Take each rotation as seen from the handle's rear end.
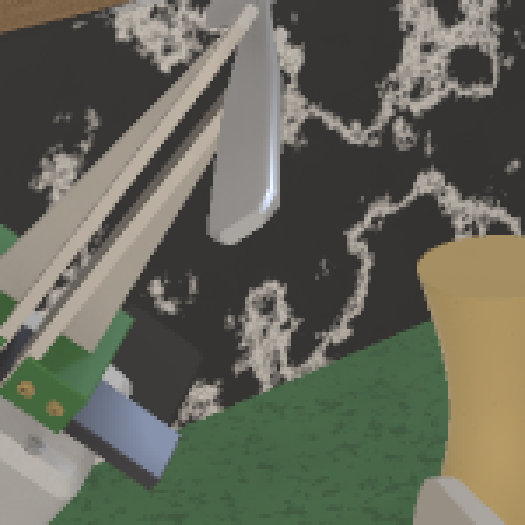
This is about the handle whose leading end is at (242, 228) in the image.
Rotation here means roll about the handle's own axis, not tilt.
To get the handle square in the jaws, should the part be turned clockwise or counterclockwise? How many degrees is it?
Clockwise, 18°
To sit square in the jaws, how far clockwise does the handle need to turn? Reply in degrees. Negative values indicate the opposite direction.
18
